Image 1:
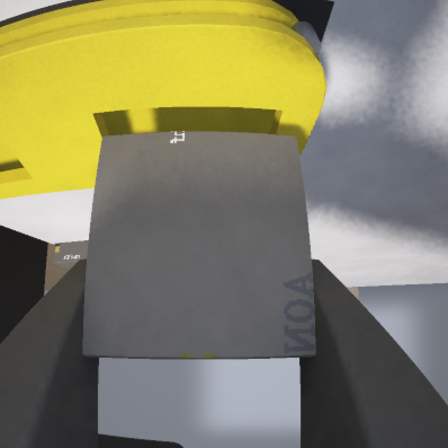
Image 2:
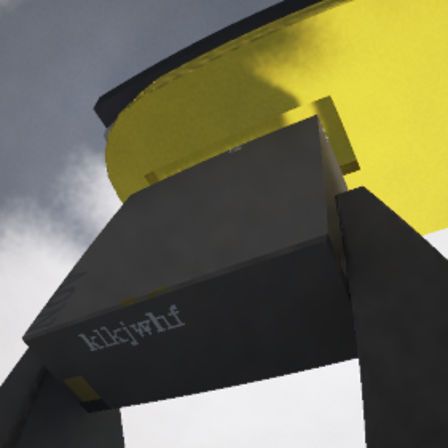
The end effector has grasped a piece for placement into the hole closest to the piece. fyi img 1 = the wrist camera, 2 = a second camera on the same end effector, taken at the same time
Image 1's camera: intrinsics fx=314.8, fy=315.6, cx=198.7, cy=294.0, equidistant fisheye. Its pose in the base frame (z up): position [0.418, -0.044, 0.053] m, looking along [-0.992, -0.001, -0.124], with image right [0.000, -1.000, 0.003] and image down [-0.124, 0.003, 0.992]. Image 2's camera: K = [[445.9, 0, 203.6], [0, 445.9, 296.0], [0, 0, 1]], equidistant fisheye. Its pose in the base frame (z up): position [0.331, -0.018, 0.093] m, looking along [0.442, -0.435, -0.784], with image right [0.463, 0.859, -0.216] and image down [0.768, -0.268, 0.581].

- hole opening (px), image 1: (187, 131)
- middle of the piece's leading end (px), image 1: (199, 150)
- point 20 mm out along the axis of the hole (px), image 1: (186, 201)
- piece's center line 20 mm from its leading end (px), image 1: (199, 230)
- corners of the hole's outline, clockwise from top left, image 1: (92, 113), (282, 110), (269, 155), (109, 157)
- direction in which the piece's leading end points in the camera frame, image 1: [0.00, -0.99, 0.15]
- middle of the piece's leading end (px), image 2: (234, 188)
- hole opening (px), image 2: (249, 170)
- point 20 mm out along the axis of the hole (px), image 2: (240, 220)
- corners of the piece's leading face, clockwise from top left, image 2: (130, 194), (317, 113), (348, 187), (167, 252)
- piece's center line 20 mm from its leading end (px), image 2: (216, 238)
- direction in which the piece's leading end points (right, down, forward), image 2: [0.20, -0.60, 0.77]
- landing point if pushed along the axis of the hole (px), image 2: (238, 175)
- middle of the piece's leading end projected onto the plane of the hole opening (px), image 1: (199, 131)
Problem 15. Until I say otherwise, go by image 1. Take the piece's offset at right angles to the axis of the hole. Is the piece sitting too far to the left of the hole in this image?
No
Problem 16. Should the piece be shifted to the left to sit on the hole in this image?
Yes
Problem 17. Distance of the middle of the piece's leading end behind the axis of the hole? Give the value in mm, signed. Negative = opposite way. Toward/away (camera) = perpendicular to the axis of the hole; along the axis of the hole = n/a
-0.1
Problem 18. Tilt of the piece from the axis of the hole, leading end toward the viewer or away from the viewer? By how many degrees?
5° toward
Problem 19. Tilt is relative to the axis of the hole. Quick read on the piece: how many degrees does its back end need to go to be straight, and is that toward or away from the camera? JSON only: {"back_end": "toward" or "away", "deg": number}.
{"back_end": "toward", "deg": 5}
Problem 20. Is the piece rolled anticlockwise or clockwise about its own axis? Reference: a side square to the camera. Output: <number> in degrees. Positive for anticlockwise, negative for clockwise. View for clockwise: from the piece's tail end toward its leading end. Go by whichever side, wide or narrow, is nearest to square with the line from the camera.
0
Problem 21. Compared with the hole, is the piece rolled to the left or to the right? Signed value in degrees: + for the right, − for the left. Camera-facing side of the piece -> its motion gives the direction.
0
